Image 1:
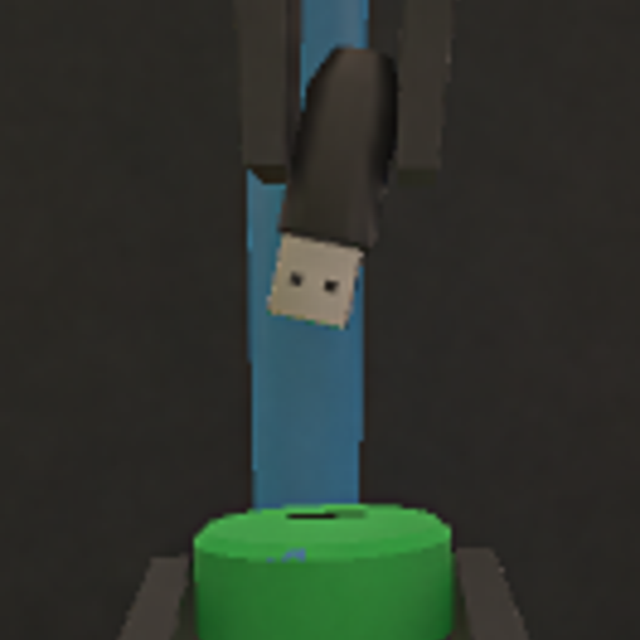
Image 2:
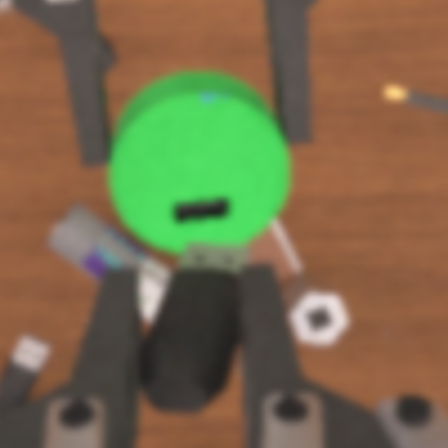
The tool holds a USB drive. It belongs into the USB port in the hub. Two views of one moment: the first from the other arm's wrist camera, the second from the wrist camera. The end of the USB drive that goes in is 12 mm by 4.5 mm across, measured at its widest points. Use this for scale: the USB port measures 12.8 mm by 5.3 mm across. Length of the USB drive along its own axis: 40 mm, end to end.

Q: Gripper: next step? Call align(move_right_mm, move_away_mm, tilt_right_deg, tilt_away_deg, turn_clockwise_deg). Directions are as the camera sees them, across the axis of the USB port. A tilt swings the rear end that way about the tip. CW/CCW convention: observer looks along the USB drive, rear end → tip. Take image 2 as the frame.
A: align(-2.2, 7.3, 14, 1, -4)

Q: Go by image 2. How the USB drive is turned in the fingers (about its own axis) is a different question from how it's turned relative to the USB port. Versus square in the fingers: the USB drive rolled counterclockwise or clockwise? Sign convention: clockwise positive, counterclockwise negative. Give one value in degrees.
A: 0
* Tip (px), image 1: [307, 321]
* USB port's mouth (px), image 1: [326, 515]
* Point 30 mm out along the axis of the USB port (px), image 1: [321, 327]
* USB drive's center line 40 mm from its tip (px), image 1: [362, 58]
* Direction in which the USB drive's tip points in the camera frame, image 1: [-0.21, 0.98, 0.06]
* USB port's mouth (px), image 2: [201, 210]
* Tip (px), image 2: [218, 253]
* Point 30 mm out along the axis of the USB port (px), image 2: [211, 285]
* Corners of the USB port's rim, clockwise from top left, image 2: [171, 203], [229, 196], [231, 217], [174, 224]
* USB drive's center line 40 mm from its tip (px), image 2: [175, 395]
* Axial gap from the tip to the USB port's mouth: 0.0309 m
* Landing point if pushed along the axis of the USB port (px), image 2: [207, 179]
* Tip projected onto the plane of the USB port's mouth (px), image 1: [313, 523]
